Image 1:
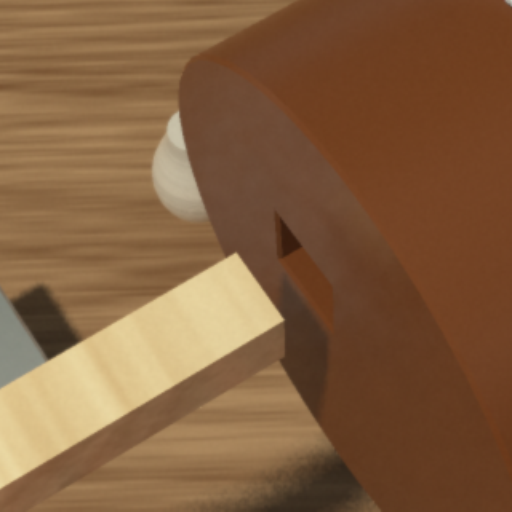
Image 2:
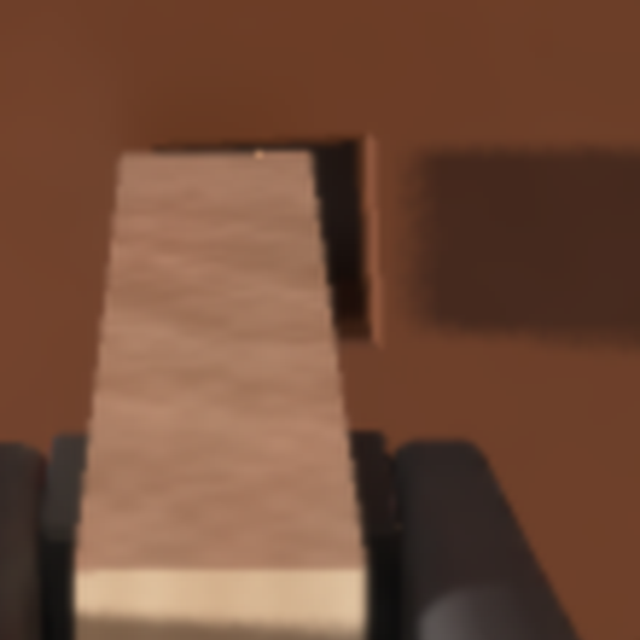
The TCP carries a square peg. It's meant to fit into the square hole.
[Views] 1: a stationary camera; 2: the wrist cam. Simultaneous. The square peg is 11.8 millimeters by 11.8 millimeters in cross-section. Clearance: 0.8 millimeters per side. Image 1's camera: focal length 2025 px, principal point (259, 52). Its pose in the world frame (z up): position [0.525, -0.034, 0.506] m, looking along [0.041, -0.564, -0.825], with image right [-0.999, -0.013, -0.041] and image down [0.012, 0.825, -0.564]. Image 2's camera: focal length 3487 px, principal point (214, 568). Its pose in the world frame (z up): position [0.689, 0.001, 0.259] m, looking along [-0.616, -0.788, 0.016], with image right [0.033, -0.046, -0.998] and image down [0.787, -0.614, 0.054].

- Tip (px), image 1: (260, 305)
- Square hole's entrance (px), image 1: (304, 272)
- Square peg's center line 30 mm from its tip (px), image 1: (67, 418)
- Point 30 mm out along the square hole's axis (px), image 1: (116, 382)
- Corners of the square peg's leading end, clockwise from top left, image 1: (236, 252), (284, 320), (284, 356), (238, 290)
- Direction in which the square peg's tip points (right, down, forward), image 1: [0.84, -0.46, 0.28]
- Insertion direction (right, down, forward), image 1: [0.84, -0.46, 0.28]
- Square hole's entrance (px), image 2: (267, 247)
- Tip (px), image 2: (216, 245)
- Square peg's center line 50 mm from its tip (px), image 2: (218, 480)
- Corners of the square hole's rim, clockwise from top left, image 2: (159, 152), (365, 141), (374, 341), (171, 352)
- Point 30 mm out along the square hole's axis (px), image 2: (276, 369)
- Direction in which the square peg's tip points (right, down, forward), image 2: [0.00, -0.32, 0.95]
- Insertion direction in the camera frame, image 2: [0.00, -0.32, 0.95]
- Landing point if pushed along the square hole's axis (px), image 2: (215, 214)
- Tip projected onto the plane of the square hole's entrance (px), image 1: (313, 274)

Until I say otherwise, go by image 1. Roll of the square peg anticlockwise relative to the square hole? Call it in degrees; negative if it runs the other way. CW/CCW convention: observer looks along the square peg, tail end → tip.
-3

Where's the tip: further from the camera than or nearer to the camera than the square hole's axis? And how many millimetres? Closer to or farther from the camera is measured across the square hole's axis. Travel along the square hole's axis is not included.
Nearer, 4.0 mm

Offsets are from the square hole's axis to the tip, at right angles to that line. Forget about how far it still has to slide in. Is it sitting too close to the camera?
Yes

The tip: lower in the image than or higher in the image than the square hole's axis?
Lower

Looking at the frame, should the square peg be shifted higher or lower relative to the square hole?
Higher

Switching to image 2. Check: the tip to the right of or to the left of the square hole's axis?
Left

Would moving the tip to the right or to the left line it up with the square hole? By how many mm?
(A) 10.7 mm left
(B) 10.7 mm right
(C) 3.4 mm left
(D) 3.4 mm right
D
